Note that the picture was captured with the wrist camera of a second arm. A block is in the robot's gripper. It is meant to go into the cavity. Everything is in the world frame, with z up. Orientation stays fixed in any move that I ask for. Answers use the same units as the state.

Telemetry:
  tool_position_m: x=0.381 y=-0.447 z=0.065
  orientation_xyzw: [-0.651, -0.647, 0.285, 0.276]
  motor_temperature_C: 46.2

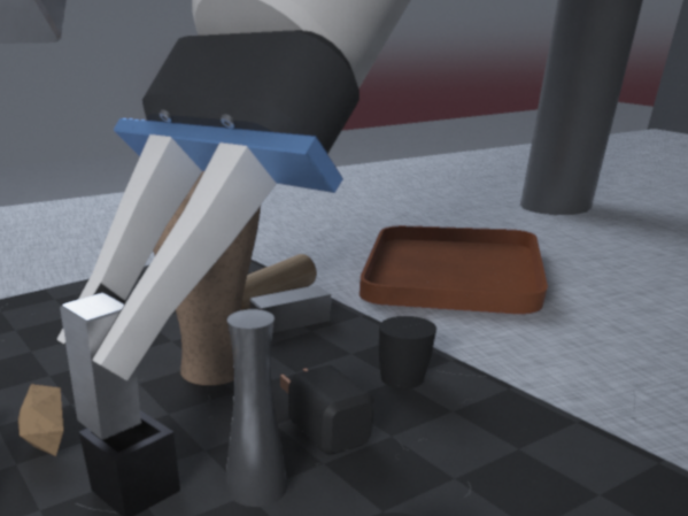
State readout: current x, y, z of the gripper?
x=0.381 y=-0.447 z=0.065
